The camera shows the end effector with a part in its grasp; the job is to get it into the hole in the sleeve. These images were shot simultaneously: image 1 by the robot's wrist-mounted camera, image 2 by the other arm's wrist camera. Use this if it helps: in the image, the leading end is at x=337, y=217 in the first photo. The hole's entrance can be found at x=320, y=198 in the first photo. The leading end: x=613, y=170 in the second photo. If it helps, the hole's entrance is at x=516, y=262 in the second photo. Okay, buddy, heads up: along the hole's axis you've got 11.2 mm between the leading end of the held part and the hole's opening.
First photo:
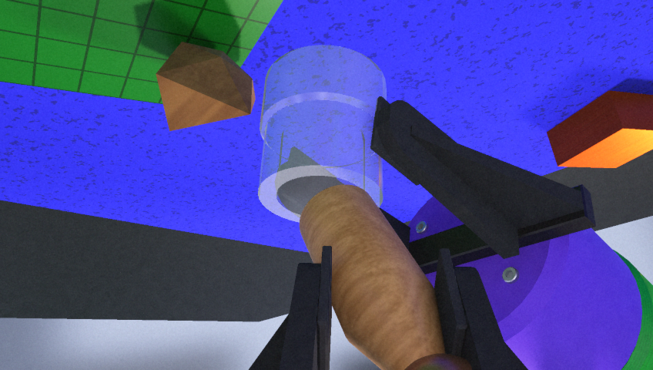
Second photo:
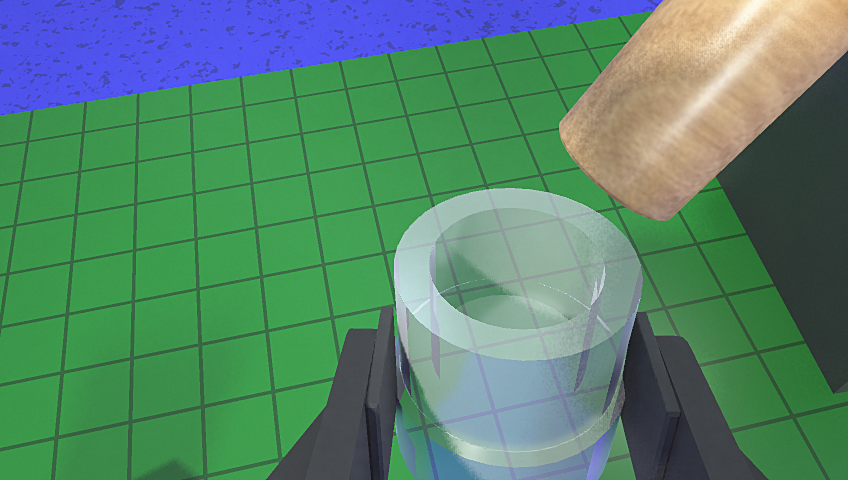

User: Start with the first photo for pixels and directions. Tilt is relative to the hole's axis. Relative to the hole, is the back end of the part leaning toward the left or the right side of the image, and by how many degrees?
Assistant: Toward the right side, 18 degrees
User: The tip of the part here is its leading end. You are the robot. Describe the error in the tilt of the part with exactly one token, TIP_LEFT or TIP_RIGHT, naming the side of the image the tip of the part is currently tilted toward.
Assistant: TIP_LEFT
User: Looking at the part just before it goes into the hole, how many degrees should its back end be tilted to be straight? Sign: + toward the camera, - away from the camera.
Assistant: -30°
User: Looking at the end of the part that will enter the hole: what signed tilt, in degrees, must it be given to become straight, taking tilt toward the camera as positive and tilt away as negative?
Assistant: 30°
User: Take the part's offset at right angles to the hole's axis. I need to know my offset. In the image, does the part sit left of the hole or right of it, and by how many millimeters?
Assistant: Right of it, 4 mm
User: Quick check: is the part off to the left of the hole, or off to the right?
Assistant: It's off to the right.
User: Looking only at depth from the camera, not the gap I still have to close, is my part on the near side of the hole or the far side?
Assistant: It's on the near side.
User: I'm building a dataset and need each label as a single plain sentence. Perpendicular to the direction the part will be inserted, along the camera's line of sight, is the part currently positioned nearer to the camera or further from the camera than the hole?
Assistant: It is positioned nearer to the camera.
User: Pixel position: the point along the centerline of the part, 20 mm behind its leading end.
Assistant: x=368, y=274
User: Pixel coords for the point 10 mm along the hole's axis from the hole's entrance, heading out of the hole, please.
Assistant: x=318, y=234
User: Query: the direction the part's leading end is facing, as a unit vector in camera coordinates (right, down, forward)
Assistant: [-0.29, -0.50, 0.82]
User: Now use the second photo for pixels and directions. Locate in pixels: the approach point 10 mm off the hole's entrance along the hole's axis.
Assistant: x=521, y=202
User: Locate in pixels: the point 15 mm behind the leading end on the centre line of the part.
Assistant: x=704, y=74
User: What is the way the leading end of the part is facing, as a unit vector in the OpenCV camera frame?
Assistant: [-0.54, 0.67, 0.51]
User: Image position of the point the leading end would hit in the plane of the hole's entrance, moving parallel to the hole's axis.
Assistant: x=600, y=238
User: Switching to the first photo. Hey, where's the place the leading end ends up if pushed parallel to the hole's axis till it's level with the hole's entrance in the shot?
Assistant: x=338, y=175
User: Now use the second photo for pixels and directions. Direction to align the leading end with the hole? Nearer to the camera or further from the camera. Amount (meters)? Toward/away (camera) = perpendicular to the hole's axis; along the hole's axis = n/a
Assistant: 0.007 m nearer
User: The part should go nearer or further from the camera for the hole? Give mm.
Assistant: Nearer, 7 mm.
